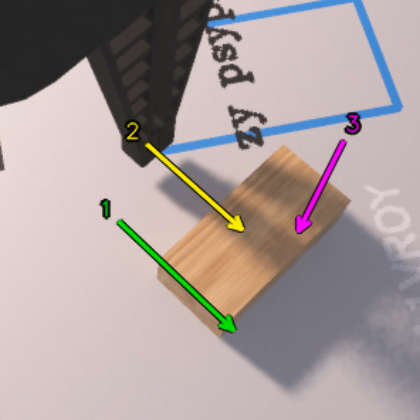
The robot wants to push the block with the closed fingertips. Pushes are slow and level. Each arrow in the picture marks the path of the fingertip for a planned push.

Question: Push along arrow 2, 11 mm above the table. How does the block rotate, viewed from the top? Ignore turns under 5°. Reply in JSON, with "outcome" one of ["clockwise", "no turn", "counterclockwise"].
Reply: {"outcome": "no turn"}
